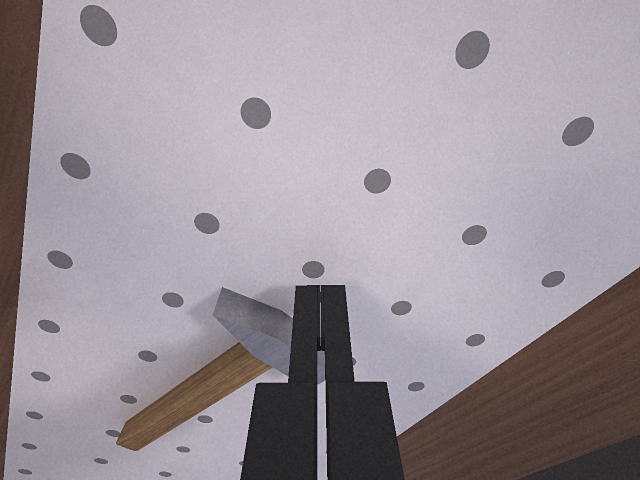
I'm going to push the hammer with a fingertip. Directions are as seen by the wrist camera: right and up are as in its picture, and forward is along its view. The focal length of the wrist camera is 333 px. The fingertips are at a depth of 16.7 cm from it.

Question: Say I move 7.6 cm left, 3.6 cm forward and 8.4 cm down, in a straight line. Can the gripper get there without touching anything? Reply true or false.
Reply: false

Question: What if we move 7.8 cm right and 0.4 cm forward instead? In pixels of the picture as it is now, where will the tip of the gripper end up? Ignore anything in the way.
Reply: (473, 290)

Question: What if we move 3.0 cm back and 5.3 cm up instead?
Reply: (320, 174)

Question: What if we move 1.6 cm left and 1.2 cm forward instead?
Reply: (289, 288)
